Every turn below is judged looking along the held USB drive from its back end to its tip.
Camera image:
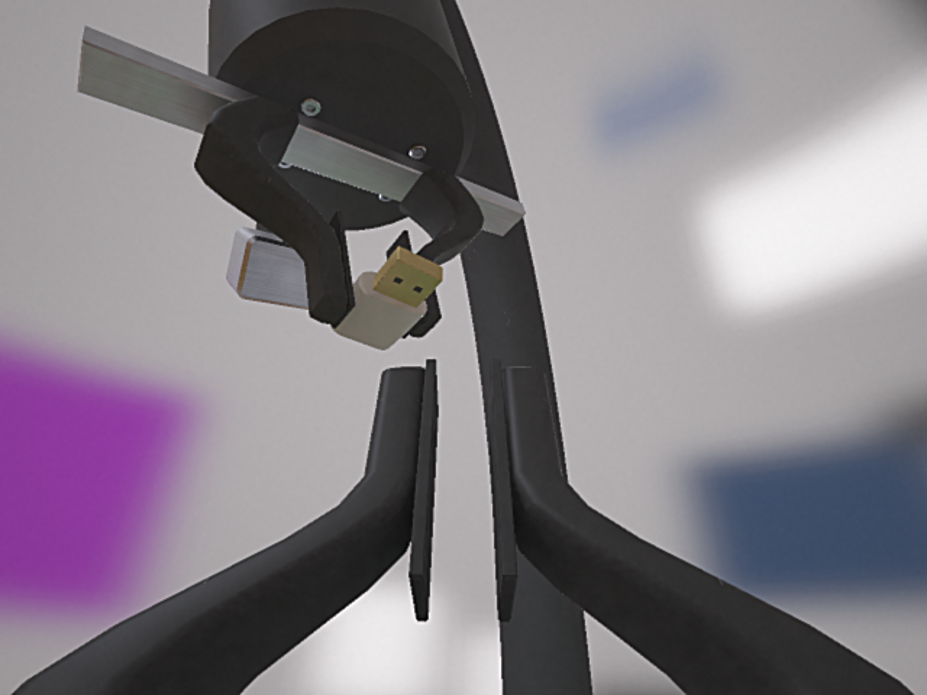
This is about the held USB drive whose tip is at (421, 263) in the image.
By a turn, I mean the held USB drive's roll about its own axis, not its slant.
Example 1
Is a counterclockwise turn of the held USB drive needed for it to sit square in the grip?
no

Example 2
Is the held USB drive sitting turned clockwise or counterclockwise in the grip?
counterclockwise
